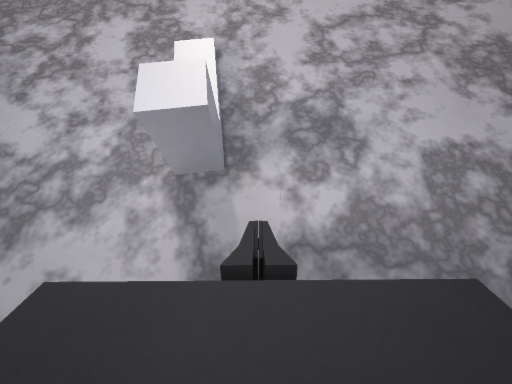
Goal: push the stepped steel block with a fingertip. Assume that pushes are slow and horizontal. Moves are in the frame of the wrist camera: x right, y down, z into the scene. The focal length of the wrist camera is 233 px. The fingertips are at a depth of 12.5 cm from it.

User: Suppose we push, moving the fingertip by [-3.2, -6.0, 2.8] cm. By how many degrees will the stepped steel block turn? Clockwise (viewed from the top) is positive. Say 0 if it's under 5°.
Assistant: 0

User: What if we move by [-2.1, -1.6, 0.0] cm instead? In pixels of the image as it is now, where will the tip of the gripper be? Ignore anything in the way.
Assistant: [219, 200]

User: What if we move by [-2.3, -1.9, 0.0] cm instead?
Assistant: [215, 195]
